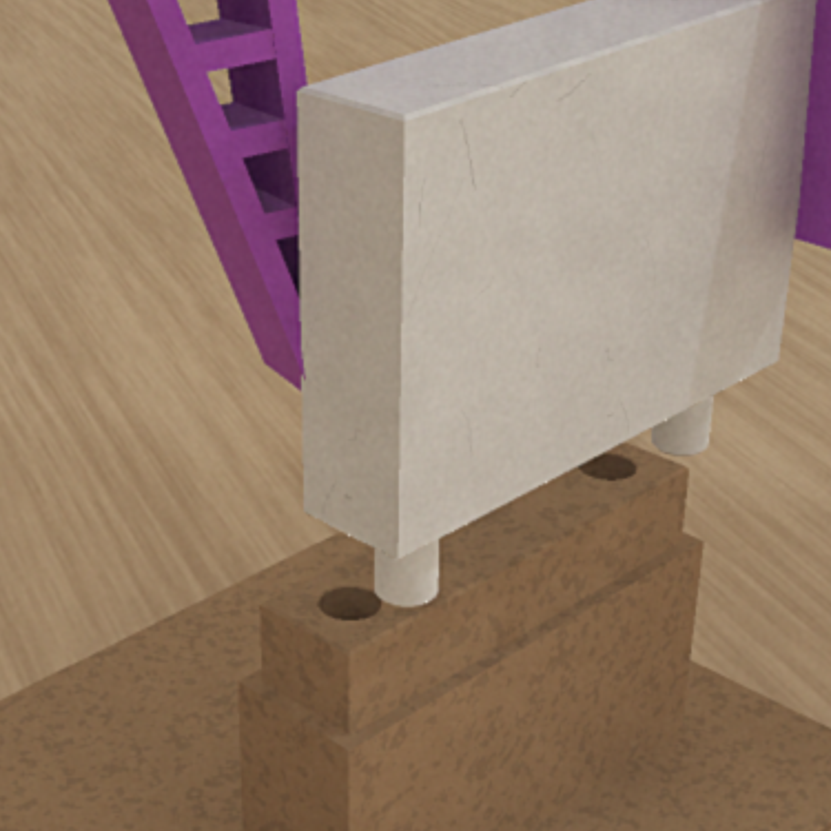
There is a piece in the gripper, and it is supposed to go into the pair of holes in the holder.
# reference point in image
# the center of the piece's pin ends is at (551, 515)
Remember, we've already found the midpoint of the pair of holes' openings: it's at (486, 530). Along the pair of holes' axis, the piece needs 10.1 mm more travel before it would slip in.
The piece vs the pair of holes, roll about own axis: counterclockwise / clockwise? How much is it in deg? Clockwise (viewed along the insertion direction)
0°

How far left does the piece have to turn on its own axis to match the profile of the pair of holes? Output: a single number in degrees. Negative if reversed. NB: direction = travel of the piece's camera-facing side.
0

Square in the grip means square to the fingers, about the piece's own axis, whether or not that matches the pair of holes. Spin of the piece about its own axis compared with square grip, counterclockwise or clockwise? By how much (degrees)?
Counterclockwise, 23°

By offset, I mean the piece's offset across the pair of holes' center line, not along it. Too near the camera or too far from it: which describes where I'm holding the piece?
Too near the camera.

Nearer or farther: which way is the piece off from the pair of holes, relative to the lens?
Nearer
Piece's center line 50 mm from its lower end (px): (580, 63)
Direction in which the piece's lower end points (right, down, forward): [0.04, 0.87, 0.50]
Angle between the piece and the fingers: 11°
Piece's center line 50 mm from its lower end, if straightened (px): (581, 63)
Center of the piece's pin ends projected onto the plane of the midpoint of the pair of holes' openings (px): (546, 593)
